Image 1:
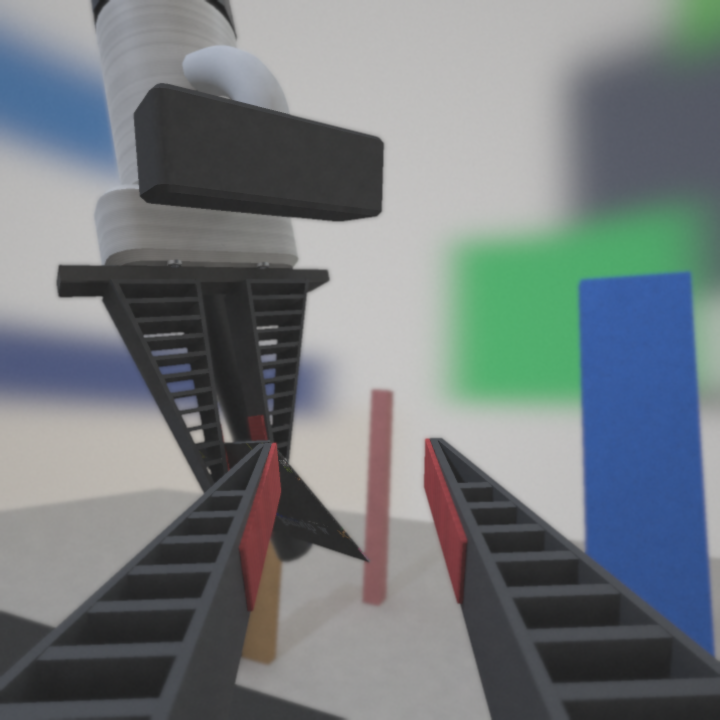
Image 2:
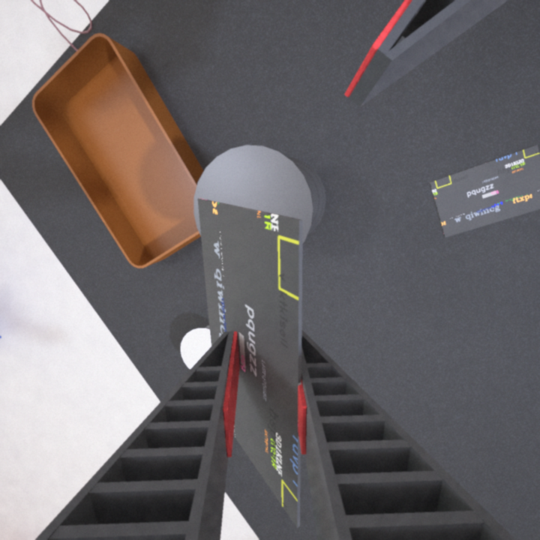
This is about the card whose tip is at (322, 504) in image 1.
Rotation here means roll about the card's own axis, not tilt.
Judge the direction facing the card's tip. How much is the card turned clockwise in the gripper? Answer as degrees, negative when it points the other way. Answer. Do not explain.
-31
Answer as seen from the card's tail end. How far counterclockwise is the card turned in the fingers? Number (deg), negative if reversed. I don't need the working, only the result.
-31
